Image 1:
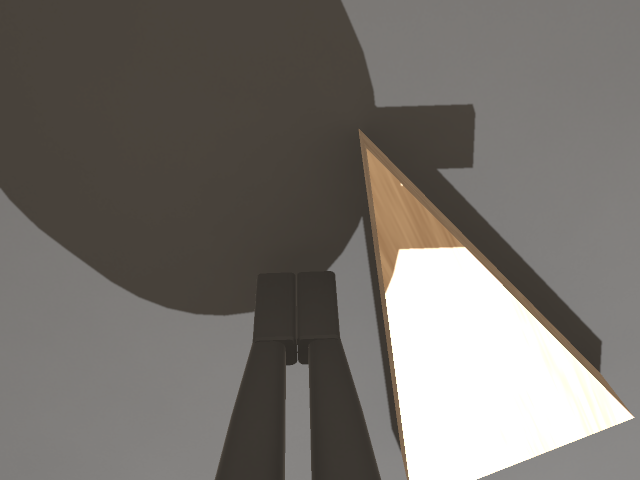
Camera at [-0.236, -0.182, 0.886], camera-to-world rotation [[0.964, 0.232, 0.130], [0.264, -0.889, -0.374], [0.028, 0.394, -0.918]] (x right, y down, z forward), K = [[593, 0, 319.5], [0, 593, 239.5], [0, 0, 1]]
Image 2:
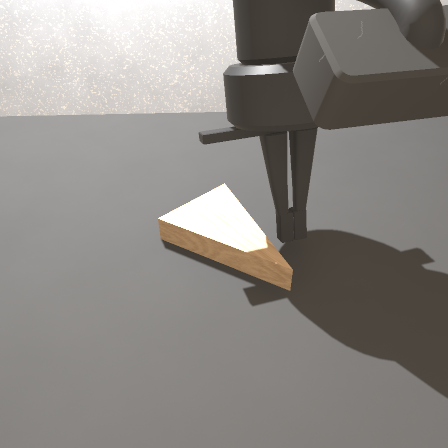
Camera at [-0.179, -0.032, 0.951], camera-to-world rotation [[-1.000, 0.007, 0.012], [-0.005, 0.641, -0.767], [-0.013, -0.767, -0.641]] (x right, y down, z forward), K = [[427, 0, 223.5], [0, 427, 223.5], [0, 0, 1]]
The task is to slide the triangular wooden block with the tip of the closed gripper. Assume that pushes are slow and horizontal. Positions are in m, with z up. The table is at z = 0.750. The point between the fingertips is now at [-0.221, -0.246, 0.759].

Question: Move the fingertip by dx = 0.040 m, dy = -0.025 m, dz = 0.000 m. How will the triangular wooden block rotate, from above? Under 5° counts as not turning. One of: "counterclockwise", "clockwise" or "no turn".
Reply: counterclockwise
